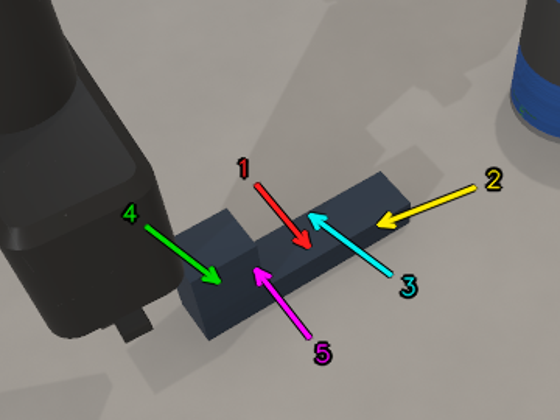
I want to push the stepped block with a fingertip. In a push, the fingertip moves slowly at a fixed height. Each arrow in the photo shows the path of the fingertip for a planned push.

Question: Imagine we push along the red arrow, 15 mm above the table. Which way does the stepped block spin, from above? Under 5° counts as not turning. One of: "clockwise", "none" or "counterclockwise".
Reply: clockwise
